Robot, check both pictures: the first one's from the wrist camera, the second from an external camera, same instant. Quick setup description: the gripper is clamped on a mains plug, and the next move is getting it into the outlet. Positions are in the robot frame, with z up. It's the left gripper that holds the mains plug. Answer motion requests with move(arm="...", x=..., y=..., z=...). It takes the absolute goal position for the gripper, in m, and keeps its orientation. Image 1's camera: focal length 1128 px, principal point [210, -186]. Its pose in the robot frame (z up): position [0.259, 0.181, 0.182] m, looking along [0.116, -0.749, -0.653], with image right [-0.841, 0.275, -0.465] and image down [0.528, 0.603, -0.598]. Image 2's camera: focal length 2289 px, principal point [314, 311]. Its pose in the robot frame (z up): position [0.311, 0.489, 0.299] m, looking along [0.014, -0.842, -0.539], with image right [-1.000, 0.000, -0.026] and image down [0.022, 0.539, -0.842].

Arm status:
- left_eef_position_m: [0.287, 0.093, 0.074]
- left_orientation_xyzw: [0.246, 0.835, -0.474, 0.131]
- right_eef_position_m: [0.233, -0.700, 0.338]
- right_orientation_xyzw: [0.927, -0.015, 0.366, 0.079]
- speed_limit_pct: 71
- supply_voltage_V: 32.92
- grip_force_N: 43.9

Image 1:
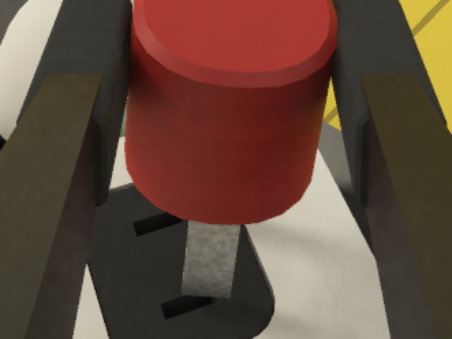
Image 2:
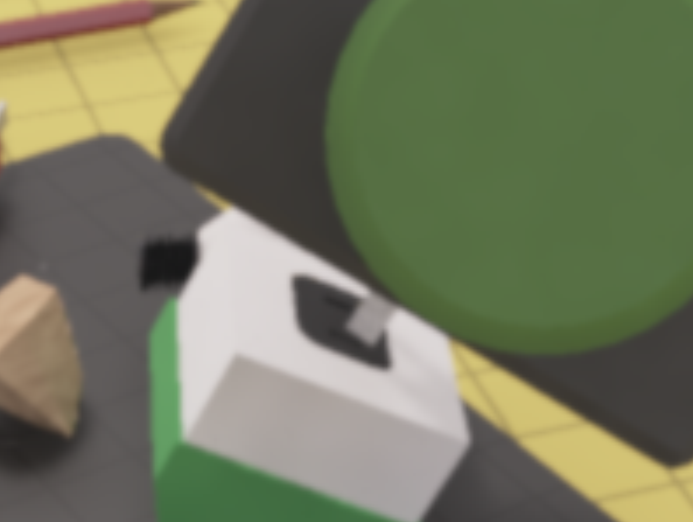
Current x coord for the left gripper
0.287

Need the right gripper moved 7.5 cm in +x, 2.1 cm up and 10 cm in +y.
move(arm="right", x=0.308, y=-0.600, z=0.359)
